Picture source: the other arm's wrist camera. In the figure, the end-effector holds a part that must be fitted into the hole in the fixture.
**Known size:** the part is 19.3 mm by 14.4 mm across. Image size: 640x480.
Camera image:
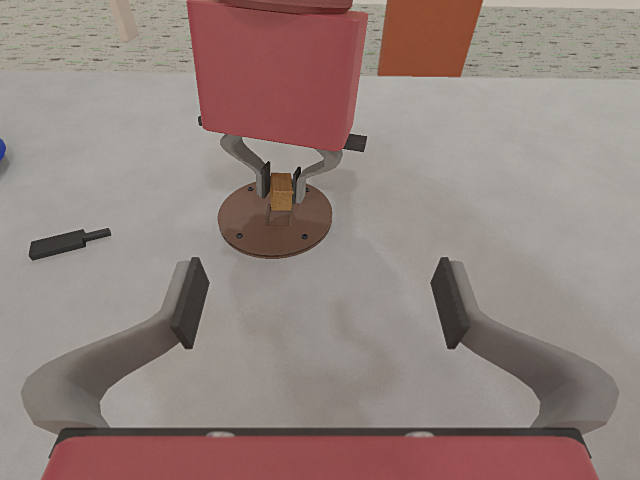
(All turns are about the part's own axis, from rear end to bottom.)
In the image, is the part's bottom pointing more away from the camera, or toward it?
Away

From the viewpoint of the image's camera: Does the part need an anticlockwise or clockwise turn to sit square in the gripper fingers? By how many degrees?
Clockwise, 22°

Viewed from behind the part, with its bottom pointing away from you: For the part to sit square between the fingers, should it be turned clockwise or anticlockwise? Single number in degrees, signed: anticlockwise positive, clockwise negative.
-22

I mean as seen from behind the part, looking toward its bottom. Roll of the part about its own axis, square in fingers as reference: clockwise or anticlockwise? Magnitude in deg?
Anticlockwise, 22°

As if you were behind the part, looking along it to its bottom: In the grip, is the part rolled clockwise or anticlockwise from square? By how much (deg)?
Anticlockwise, 22°
